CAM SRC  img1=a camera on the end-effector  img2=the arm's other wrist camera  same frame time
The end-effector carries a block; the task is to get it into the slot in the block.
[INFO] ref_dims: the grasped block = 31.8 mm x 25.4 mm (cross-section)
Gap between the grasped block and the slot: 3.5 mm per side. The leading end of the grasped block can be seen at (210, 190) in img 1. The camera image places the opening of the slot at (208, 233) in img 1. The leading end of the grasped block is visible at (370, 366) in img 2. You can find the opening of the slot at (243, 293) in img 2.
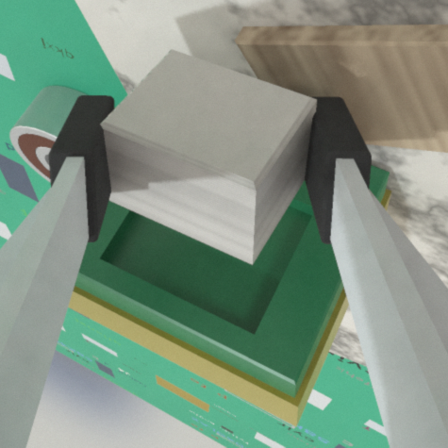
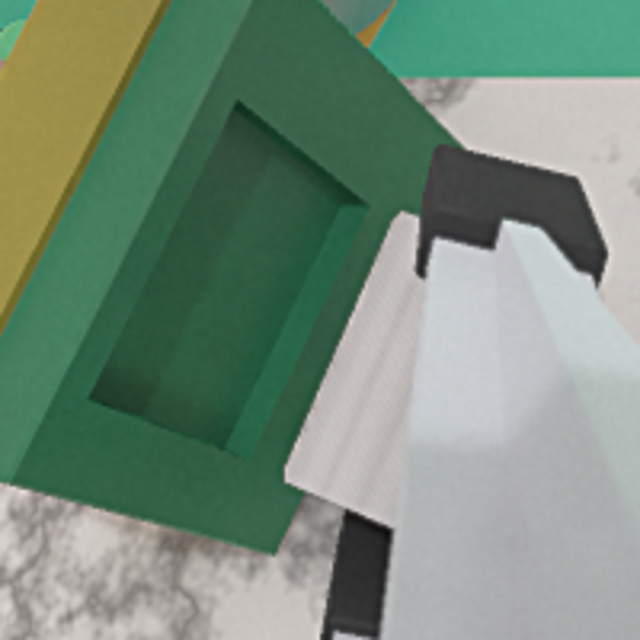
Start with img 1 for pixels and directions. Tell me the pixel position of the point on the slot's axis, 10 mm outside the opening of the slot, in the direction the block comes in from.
(204, 213)
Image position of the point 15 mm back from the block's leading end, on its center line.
(209, 138)
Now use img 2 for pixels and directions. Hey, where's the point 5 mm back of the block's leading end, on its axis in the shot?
(408, 381)
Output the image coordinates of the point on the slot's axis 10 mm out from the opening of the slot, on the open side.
(302, 317)
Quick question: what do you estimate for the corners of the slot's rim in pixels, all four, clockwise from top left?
(237, 98), (370, 205), (248, 460), (87, 400)
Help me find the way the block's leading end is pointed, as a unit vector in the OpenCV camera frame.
[-0.89, -0.33, 0.30]
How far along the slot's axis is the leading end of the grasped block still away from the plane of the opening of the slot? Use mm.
21.9 mm
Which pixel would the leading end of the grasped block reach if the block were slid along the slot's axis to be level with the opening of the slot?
(237, 310)
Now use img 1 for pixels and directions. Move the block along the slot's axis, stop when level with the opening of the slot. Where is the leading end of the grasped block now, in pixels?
(218, 235)
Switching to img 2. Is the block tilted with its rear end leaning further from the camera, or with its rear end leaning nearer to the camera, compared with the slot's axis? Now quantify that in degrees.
13 degrees further
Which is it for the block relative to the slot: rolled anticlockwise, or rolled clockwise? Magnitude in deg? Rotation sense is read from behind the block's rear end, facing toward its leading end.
1 degree clockwise
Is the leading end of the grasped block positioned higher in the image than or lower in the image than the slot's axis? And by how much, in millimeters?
2.3 mm lower
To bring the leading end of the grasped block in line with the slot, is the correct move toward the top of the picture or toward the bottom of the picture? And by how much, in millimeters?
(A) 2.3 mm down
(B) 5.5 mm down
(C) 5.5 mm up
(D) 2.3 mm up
D
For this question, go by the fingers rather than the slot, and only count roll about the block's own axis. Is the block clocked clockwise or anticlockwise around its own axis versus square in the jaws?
clockwise
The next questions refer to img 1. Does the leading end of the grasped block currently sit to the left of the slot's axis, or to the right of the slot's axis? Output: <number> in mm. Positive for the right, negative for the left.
2.0
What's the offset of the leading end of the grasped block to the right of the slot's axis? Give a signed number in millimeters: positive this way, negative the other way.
2.0
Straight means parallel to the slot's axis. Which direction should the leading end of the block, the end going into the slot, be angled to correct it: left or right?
right
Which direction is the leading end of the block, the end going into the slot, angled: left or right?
left
